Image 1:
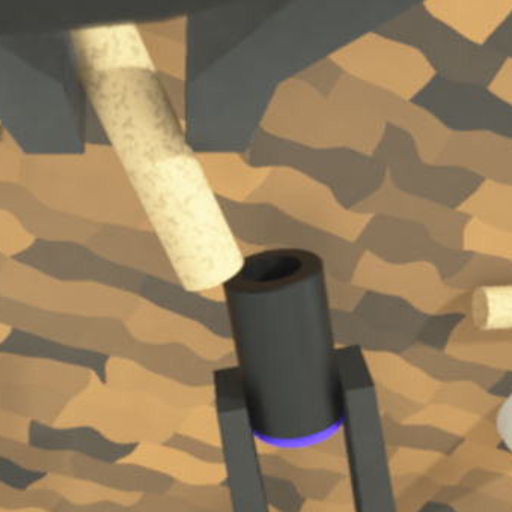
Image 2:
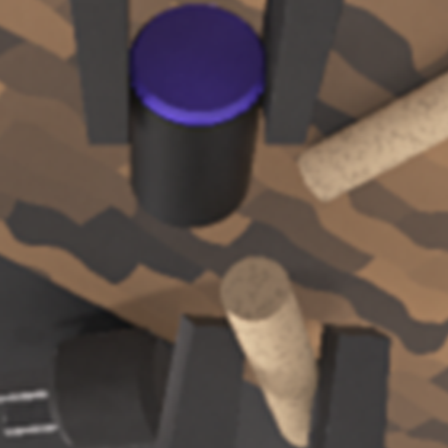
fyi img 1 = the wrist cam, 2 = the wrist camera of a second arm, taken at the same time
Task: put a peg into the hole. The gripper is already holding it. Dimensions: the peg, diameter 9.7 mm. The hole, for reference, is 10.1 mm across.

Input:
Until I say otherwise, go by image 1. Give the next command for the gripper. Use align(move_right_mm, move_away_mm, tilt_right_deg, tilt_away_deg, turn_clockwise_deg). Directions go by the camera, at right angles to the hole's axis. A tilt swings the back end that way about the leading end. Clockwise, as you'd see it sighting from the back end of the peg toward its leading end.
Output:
align(9.1, 14.1, 13, 0, 0)
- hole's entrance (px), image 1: (271, 268)
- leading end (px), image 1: (213, 272)
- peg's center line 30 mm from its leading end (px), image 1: (124, 88)
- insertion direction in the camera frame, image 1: [0.21, 0.87, 0.45]
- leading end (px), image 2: (254, 289)
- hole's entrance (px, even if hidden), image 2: (190, 175)
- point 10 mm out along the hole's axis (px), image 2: (187, 207)
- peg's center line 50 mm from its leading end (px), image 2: (301, 403)
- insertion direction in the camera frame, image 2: [0.00, -0.54, -0.84]
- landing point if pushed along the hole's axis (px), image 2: (258, 268)
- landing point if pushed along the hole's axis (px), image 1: (221, 314)
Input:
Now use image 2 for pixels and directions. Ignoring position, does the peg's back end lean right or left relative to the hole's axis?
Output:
right
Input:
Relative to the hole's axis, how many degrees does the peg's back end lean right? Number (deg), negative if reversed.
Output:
13
